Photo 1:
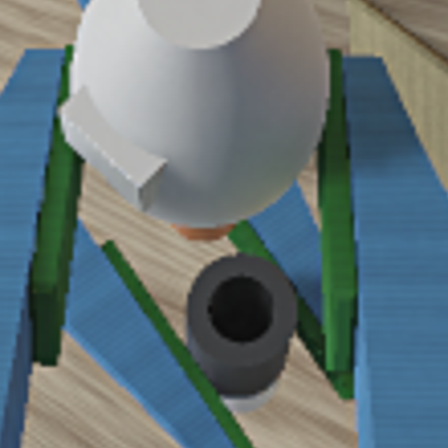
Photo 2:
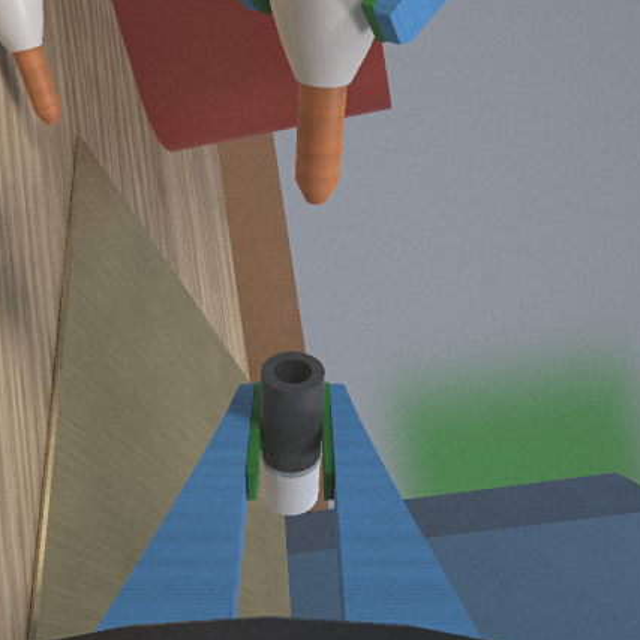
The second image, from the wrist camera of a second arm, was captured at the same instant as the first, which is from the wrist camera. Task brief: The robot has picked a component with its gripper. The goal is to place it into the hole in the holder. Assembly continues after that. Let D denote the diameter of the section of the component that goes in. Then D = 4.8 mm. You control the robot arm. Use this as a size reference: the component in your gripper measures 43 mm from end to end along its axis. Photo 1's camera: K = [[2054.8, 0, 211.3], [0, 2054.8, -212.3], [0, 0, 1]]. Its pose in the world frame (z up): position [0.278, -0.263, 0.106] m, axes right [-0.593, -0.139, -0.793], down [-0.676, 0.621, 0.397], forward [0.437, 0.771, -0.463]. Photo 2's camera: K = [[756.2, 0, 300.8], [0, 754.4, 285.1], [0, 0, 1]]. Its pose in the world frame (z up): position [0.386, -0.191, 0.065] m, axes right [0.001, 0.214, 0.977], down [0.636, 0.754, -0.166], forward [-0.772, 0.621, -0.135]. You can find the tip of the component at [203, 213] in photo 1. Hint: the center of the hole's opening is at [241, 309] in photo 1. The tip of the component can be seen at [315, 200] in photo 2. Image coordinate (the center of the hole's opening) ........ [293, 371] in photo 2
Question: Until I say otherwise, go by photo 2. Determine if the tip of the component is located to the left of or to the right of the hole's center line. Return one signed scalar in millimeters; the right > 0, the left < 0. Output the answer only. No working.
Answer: 2

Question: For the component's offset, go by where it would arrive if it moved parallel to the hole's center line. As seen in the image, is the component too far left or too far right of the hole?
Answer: Too far right

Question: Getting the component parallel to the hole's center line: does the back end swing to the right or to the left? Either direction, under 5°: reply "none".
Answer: none

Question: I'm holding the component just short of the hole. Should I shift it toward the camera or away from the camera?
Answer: I should shift it away from the camera.

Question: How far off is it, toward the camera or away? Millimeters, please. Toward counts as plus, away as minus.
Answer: +2 mm

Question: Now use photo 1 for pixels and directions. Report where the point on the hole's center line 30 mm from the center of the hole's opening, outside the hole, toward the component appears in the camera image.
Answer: [254, 212]

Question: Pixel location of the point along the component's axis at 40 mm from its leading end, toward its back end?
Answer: [199, 13]

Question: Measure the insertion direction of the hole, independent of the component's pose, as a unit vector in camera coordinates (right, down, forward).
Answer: [-0.01, 0.43, 0.90]

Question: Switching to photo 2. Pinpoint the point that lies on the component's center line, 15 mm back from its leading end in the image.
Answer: [324, 62]

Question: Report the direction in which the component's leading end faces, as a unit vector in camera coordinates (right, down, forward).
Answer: [-0.05, 0.84, 0.54]

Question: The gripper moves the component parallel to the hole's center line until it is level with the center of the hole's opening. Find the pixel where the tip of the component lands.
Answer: [308, 384]

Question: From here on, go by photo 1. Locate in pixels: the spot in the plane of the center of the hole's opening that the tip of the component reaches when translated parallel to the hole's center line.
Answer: [200, 297]

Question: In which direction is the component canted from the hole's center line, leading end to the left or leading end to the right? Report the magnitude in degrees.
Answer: Right, 1°
